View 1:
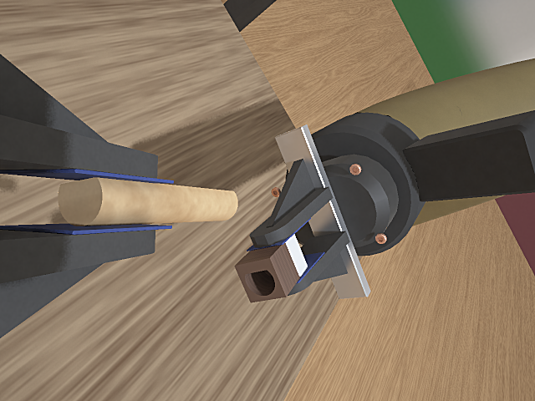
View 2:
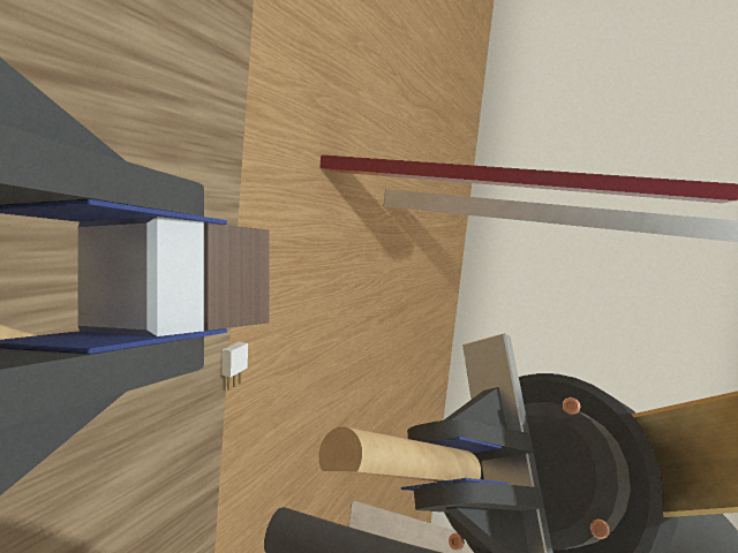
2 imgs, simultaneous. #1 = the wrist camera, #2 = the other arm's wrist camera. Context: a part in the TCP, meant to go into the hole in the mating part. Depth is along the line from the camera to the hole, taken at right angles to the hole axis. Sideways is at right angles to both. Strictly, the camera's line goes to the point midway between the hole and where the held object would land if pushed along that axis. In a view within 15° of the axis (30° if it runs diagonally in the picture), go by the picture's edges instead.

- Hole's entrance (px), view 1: (259, 281)
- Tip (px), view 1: (222, 203)
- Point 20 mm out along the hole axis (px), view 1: (232, 312)
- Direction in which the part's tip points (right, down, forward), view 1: [0.38, 0.03, 0.93]
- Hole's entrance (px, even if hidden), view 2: (232, 276)
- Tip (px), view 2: (339, 454)
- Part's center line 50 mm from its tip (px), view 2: (458, 470)
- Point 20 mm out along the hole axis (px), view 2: (299, 276)
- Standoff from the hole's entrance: 17.3 mm
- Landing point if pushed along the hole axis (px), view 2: (285, 484)
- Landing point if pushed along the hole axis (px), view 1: (248, 185)
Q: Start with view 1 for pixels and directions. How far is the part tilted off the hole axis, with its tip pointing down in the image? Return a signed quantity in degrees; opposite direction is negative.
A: 14
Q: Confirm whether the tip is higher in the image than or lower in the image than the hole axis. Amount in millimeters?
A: Higher, 26.6 mm
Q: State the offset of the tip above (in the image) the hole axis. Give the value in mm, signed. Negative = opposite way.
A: 26.6
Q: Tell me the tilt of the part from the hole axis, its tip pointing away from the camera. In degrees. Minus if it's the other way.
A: 16
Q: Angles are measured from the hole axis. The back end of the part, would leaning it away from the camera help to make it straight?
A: Yes
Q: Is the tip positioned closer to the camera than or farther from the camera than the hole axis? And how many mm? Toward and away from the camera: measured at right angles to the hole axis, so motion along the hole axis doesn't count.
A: Closer, 23.3 mm
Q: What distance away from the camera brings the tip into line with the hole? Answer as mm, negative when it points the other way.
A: 23.3
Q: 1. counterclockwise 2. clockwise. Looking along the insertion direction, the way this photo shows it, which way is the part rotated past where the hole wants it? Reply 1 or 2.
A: 2
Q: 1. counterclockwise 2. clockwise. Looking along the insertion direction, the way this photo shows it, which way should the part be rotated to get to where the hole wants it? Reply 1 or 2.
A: 1
